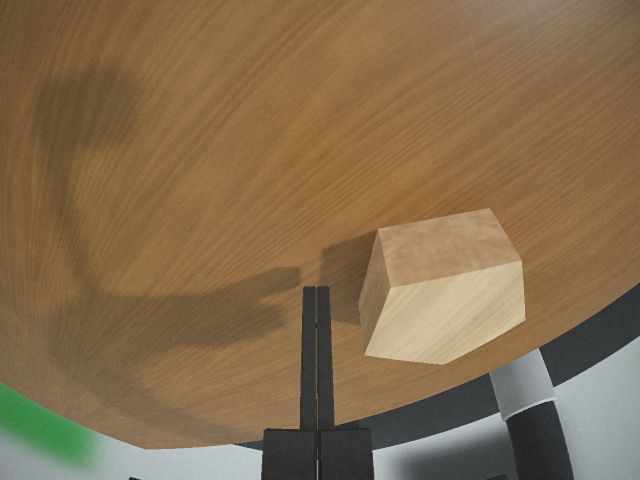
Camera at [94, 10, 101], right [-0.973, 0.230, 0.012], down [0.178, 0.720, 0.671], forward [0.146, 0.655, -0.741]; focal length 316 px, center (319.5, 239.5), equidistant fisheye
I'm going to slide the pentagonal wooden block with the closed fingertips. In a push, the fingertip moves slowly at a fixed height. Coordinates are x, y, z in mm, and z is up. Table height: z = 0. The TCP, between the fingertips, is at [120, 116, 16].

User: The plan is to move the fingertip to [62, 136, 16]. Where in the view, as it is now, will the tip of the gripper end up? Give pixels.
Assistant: [443, 298]

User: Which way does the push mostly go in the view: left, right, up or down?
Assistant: right

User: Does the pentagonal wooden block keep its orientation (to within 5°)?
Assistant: Yes.

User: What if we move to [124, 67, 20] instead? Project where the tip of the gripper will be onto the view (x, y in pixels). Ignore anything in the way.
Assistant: [267, 215]

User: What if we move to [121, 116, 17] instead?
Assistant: [314, 295]

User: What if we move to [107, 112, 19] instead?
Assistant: [344, 289]
